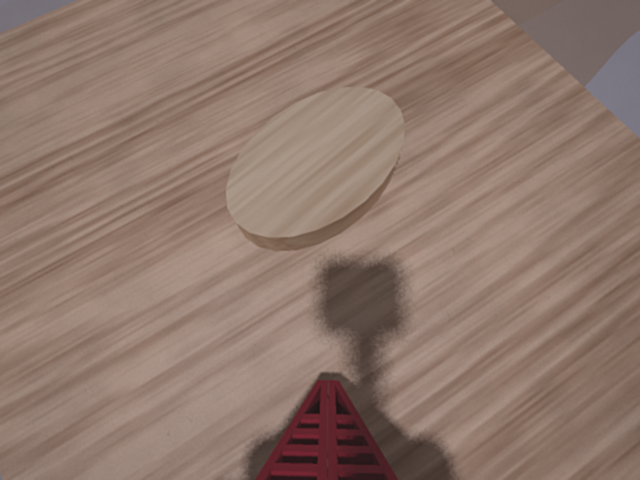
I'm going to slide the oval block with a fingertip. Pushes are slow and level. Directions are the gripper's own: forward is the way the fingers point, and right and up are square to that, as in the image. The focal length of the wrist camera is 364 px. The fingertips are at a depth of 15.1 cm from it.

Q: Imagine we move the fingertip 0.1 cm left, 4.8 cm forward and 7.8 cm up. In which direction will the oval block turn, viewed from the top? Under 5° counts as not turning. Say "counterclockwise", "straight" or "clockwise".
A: straight
